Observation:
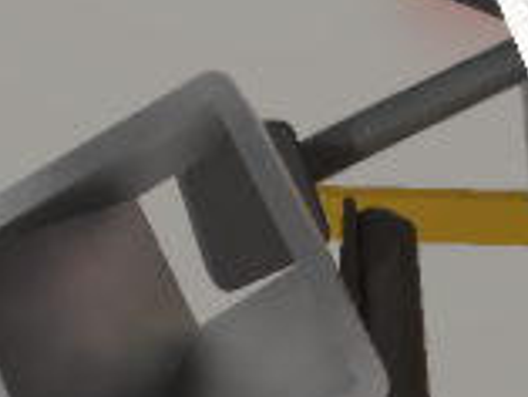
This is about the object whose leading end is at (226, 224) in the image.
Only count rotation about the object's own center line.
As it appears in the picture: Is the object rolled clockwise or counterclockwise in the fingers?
counterclockwise
